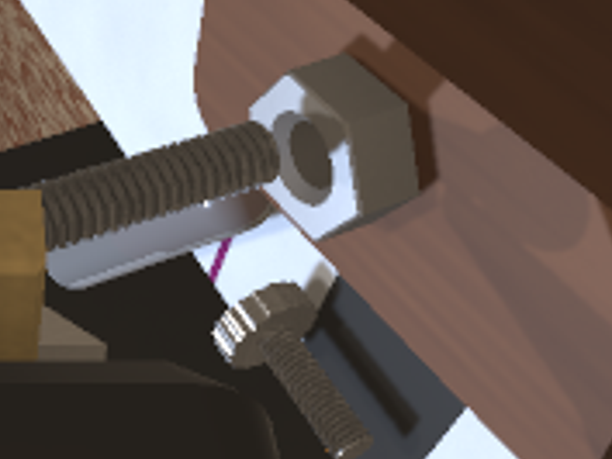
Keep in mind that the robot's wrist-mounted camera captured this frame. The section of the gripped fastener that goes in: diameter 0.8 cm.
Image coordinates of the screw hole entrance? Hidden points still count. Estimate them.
(300, 158)

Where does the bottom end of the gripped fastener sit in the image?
(261, 151)

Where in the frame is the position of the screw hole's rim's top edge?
(288, 124)

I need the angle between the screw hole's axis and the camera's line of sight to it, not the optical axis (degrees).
57 degrees

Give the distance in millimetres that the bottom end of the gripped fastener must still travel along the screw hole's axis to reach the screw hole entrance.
6.6 mm

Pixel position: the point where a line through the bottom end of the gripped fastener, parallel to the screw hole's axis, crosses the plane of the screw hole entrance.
(307, 136)

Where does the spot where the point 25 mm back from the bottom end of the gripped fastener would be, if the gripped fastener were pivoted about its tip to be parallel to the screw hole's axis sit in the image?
(72, 213)

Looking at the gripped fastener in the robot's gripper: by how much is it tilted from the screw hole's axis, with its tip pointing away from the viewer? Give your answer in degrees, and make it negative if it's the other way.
0

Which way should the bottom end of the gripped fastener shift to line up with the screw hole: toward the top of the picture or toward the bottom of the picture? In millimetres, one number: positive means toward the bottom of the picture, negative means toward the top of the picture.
+2.3

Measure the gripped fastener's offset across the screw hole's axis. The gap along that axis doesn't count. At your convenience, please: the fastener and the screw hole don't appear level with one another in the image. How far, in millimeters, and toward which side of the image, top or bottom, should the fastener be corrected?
Toward the bottom, 2.3 mm

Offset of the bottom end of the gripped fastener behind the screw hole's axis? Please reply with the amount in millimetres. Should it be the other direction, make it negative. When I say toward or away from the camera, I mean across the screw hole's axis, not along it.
-3.1
